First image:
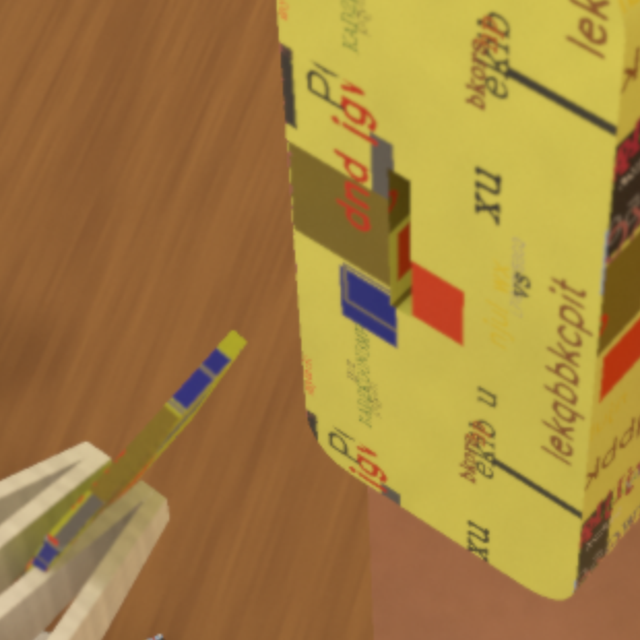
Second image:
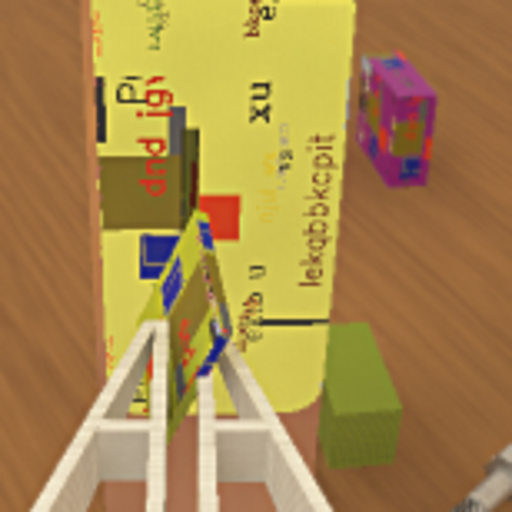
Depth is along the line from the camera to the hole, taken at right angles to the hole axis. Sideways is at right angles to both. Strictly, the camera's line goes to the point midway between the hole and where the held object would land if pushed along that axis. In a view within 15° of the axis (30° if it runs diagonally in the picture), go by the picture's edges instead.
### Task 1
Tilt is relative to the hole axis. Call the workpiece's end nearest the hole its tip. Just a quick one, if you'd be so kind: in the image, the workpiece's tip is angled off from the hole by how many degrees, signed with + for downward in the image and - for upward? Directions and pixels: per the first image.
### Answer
-4°

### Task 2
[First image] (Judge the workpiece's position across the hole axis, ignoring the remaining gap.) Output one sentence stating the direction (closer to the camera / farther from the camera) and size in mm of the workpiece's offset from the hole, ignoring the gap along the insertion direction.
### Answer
The workpiece is 0.8 mm farther from the camera.

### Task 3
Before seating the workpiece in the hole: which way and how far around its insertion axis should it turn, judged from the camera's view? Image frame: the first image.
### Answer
counterclockwise 24°

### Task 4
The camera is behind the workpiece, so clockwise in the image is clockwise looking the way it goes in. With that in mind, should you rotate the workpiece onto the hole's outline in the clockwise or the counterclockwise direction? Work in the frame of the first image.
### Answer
Rotate it in the counterclockwise direction.

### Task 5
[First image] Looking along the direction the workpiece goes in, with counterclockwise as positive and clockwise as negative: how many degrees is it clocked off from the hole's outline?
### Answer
-24°

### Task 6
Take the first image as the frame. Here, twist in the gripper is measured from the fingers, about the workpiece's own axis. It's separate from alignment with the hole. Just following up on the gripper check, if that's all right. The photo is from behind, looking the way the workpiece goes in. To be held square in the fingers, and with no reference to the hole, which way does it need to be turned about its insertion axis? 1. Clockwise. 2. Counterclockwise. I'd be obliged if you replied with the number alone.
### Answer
2

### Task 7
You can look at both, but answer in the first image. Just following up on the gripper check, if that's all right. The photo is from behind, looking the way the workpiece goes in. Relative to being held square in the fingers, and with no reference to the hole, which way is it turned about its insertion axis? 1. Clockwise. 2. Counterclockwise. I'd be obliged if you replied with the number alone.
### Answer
1

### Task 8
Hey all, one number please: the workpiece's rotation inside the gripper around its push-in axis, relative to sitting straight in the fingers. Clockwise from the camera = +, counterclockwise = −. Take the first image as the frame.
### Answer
24°

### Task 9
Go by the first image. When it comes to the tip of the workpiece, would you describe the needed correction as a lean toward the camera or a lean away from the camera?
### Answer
Toward

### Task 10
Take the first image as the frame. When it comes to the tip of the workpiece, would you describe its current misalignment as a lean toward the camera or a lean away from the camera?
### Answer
Away

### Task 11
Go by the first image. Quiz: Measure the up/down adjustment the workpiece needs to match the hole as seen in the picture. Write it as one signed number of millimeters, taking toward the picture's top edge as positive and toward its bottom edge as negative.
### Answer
-4.3 mm

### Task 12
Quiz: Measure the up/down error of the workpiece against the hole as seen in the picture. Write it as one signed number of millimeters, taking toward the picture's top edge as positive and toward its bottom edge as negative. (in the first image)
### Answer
+4.3 mm
